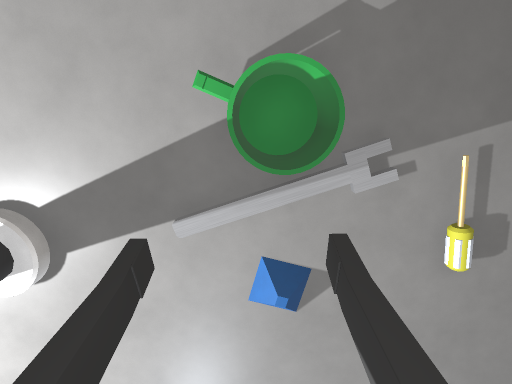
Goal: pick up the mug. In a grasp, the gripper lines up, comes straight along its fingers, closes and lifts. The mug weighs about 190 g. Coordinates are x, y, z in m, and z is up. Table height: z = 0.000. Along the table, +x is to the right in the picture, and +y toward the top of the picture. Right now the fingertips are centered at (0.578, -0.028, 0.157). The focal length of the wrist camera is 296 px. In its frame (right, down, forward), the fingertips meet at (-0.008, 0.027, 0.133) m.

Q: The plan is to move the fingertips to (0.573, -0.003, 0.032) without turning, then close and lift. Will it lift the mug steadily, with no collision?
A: No

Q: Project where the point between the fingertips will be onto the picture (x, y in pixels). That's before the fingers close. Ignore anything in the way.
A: (241, 155)

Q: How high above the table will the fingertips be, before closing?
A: 0.032 m

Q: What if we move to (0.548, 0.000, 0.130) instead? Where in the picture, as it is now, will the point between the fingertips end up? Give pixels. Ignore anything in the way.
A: (181, 176)

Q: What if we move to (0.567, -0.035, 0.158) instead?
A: (212, 266)
